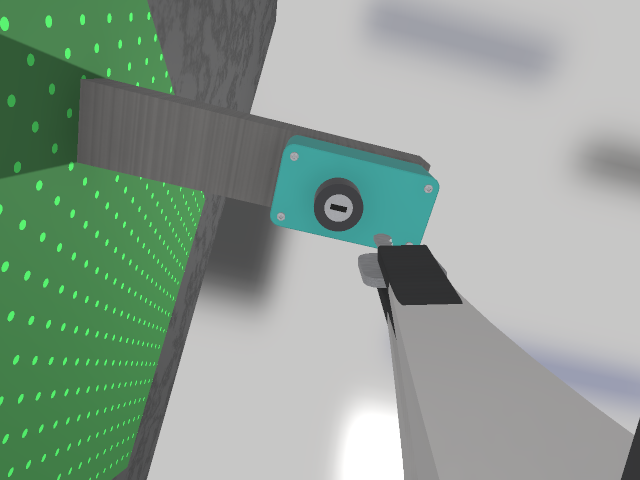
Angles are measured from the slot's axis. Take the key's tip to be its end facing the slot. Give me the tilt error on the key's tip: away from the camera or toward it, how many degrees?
Away from the camera, 5°
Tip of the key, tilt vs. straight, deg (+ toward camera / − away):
-5°
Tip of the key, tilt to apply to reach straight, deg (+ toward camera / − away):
5°
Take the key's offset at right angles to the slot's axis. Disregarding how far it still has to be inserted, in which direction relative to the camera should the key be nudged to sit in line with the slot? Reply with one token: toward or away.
toward
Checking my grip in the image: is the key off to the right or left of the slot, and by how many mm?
Right, 15 mm
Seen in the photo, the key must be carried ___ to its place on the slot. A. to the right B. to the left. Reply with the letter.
B
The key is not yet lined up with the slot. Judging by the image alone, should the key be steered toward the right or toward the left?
Toward the left
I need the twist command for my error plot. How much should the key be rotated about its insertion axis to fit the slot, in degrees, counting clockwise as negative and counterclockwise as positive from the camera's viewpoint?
-15°
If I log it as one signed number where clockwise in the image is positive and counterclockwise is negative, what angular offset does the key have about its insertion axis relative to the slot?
-15°
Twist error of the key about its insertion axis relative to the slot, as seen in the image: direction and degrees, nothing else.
counterclockwise 15°
